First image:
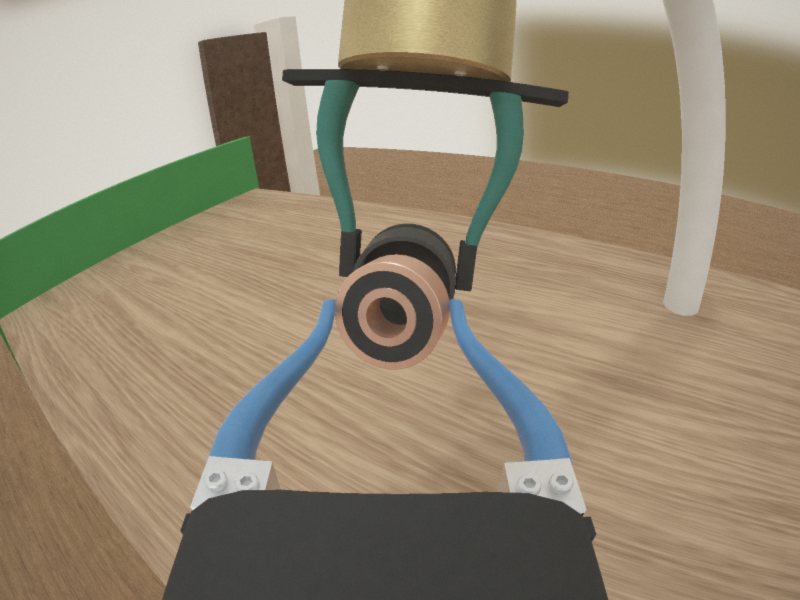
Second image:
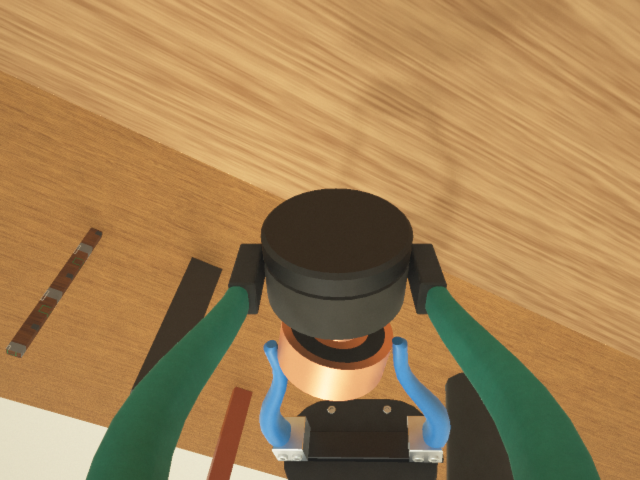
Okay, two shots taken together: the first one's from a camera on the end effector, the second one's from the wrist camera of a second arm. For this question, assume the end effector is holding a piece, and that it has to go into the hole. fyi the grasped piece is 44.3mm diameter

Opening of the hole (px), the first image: (402, 286)
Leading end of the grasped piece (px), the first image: (398, 306)
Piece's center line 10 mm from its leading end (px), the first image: (391, 312)
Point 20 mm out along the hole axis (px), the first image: (396, 303)
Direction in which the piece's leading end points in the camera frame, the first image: [0.28, -0.26, 0.92]
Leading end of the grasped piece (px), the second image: (338, 325)
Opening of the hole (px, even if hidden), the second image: (336, 287)
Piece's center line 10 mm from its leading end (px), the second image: (333, 344)
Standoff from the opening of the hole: 21 mm
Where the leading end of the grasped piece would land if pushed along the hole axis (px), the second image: (338, 286)
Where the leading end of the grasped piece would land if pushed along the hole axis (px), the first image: (404, 288)
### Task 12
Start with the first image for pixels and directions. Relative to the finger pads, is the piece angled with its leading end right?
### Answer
Yes
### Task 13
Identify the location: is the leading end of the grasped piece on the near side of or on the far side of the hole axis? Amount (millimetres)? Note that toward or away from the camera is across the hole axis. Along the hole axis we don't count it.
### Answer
0 mm
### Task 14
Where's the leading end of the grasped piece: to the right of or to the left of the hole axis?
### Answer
Right
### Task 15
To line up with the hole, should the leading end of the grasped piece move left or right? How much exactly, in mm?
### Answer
Left, 1 mm
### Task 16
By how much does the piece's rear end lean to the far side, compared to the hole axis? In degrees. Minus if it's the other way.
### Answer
-3
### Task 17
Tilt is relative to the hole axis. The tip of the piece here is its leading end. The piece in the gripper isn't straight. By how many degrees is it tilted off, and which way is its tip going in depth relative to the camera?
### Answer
3°, tip away from the camera
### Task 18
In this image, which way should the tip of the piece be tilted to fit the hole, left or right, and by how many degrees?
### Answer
Left, 10 degrees
